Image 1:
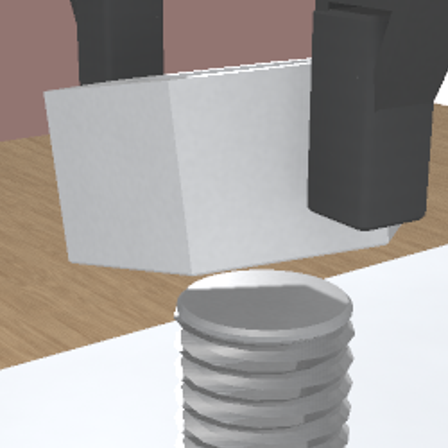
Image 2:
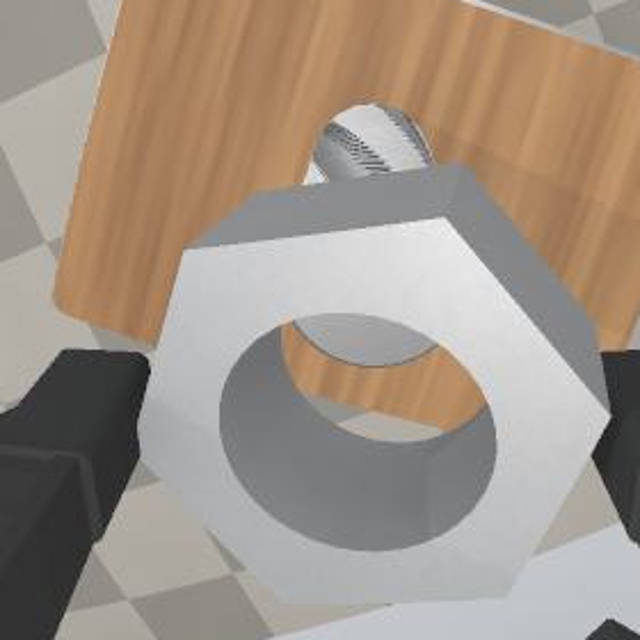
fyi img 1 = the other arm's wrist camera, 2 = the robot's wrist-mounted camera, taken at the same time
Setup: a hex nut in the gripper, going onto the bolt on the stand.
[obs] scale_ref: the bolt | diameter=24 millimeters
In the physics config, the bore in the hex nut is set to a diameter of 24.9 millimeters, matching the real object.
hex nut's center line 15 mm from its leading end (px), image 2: (365,412)
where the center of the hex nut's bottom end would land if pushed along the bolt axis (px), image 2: (388,313)
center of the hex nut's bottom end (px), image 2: (390,345)
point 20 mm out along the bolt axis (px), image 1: (267,147)
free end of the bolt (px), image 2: (375,283)
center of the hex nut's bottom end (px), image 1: (247,235)
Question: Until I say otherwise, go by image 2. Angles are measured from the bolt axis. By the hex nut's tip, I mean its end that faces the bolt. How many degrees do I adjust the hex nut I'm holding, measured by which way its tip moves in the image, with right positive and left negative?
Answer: -11°
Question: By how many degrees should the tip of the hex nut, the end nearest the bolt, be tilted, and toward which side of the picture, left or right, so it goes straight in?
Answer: 11° to the left
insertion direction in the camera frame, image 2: [0.00, -0.17, 0.99]
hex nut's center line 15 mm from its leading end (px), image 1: (233,114)
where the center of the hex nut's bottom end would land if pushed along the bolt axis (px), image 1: (246,307)
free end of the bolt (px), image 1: (264,297)
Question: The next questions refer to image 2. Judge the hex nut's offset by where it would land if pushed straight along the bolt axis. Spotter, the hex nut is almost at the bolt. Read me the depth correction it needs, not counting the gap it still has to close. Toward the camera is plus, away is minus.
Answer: +4.0 mm
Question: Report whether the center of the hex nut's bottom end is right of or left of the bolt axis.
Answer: right
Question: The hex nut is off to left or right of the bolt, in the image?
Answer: Right
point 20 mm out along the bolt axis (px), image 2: (378,352)
